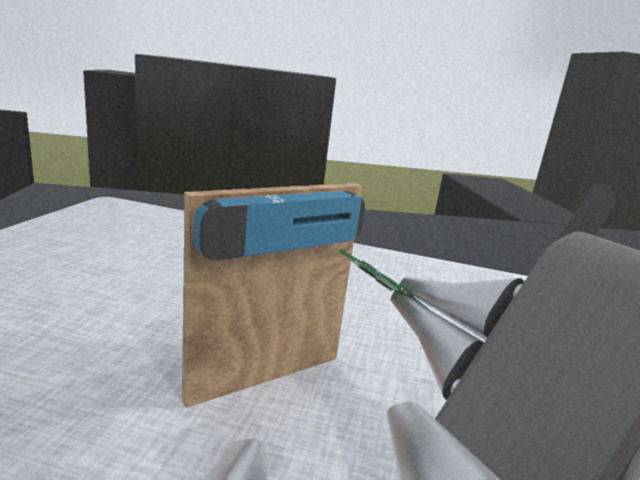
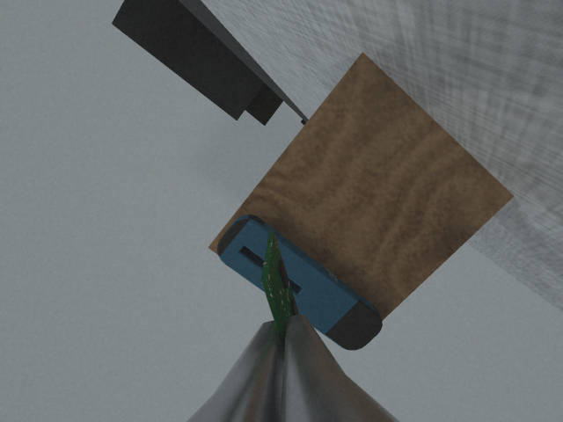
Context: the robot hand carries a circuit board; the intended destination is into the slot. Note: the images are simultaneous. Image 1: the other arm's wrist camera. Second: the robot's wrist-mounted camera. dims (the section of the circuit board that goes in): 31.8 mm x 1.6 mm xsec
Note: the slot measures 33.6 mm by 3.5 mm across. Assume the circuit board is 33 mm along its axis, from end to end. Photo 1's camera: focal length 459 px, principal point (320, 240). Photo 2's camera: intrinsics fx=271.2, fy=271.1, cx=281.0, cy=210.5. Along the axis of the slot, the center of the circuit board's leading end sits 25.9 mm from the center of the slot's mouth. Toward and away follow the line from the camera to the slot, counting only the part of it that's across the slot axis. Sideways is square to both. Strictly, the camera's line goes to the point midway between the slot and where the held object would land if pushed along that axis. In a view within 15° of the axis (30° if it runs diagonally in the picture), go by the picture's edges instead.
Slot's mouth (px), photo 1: (323, 219)
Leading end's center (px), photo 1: (359, 265)
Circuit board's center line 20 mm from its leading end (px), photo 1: (389, 283)
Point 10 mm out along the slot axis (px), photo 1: (335, 226)
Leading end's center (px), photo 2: (284, 272)
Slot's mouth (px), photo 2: (271, 270)
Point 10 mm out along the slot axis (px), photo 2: (270, 282)
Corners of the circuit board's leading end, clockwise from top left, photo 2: (269, 231), (273, 229), (298, 310), (294, 311)
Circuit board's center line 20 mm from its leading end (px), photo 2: (284, 307)
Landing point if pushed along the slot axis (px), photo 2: (284, 244)
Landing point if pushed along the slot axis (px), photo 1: (326, 244)
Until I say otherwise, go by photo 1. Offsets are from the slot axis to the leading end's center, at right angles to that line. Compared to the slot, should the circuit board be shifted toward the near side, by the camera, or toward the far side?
Toward the near side, 10 mm.
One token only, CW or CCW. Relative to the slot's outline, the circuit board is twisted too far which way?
CW
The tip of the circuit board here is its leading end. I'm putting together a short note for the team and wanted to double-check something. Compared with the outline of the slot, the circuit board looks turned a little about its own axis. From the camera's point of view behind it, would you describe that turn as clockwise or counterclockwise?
Clockwise
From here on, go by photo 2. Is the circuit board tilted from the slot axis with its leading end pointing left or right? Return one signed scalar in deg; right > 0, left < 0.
0.0
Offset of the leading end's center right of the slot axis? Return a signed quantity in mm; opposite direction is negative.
5
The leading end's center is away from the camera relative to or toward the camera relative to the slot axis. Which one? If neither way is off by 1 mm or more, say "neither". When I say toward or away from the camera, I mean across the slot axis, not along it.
Toward
